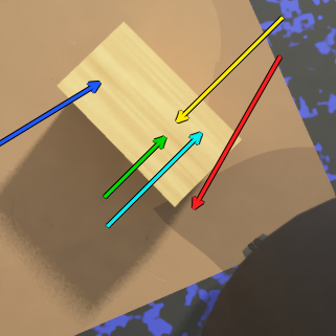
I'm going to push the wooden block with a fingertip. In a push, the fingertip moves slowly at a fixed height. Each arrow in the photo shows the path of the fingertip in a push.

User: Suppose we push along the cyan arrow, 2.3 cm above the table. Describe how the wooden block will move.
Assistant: It slides, and turns counterclockwise by about 40° (seen from above).
